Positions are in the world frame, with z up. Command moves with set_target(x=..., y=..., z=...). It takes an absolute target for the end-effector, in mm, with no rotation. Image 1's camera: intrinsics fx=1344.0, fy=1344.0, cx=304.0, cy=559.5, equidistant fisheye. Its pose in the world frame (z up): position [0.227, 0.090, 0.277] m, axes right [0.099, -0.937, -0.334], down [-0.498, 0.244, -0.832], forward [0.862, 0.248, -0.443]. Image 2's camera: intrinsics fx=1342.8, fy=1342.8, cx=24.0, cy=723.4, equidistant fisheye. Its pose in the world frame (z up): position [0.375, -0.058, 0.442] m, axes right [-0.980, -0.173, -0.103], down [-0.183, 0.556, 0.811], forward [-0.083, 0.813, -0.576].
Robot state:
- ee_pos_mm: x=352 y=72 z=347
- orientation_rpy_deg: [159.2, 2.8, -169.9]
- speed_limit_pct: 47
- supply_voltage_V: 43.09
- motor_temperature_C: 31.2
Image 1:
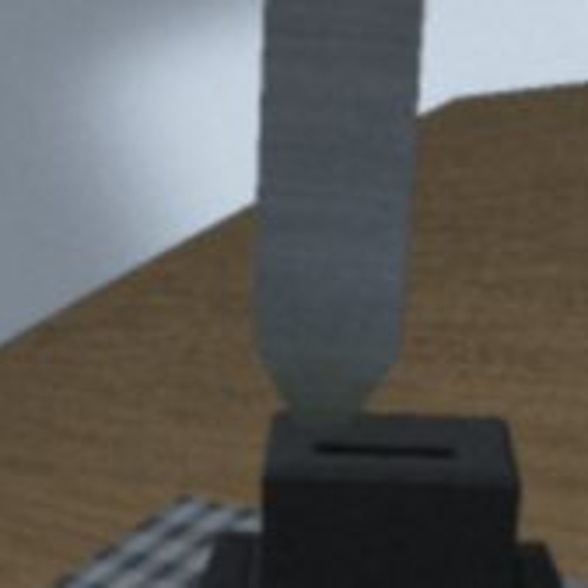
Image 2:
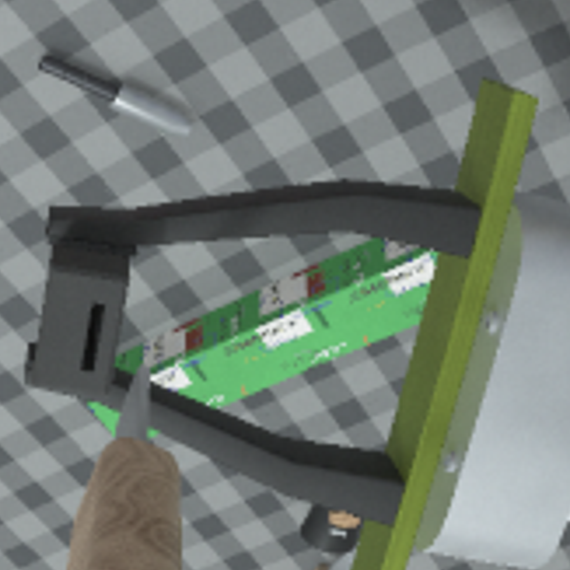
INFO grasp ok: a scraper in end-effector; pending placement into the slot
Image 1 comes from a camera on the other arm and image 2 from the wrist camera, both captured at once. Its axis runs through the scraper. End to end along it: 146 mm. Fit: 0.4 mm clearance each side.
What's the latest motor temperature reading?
31.2 C
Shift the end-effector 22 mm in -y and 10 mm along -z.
set_target(x=352, y=50, z=337)
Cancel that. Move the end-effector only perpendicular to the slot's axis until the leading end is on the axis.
set_target(x=362, y=66, z=345)
